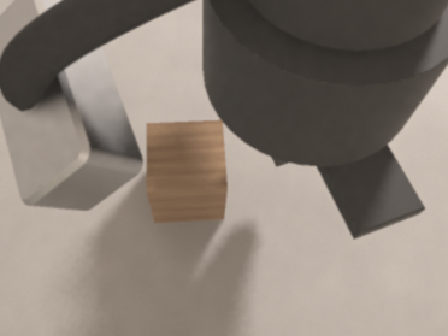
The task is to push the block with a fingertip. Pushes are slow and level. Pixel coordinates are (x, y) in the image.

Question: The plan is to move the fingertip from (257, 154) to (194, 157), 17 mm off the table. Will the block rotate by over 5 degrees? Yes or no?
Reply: Yes
